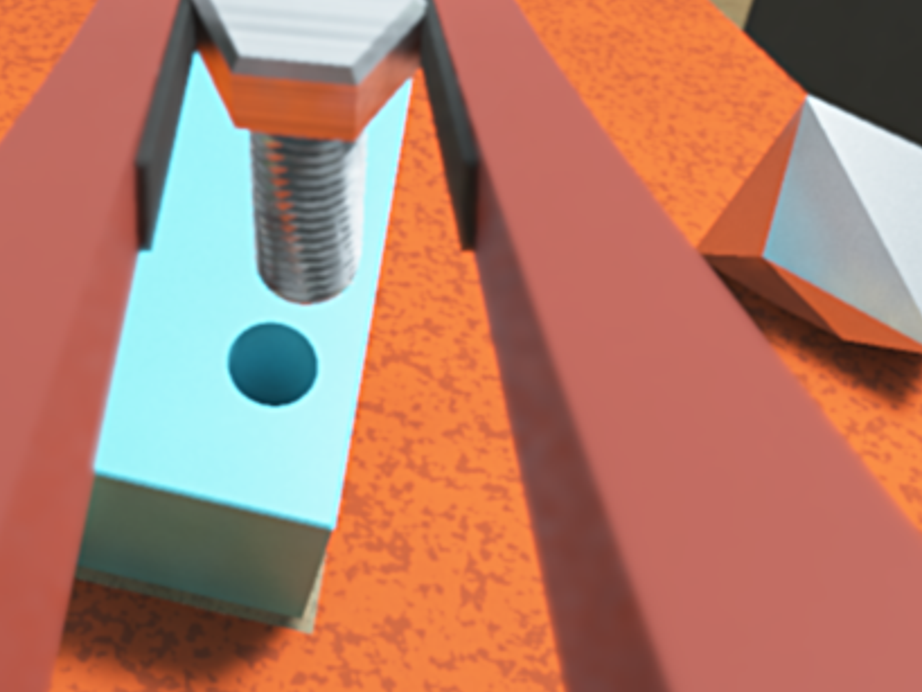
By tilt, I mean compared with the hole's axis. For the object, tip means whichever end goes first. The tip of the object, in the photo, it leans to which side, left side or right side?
right

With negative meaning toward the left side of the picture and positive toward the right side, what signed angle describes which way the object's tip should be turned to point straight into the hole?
-7.0°

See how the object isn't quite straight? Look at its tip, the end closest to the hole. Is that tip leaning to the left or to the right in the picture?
Right

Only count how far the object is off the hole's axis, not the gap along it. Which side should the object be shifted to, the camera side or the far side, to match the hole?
The far side, 9.9 mm.

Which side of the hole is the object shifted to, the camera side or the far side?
The camera side, 9.9 mm.

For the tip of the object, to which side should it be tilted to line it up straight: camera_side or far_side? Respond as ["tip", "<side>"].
["tip", "camera_side"]

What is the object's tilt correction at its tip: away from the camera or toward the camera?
The tip needs 1.6° toward the camera.

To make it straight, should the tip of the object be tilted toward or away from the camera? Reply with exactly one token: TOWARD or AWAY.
TOWARD
